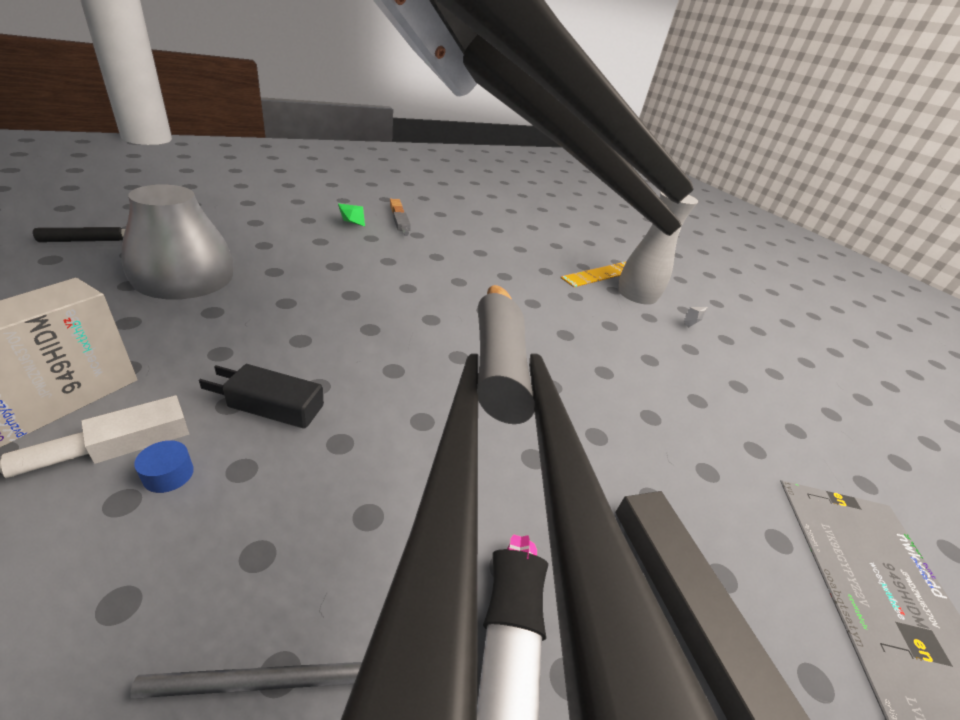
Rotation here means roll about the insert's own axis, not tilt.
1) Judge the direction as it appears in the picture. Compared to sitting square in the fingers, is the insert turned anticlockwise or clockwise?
anticlockwise

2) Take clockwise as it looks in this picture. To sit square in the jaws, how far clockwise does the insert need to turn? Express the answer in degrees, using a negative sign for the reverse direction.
31

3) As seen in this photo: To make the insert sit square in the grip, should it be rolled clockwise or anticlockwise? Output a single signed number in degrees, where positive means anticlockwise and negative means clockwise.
-31
